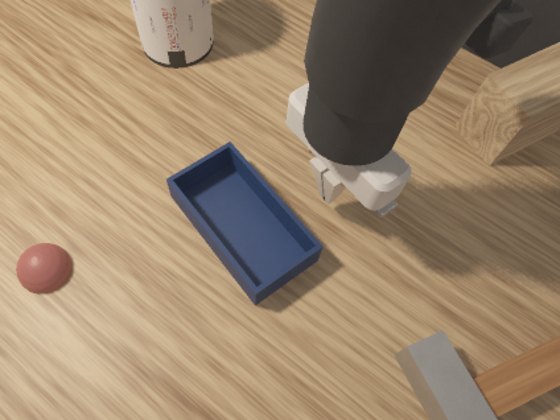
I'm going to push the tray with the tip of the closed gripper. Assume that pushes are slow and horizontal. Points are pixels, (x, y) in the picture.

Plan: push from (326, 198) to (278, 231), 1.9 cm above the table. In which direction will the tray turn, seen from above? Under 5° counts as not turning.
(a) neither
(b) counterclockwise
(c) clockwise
c
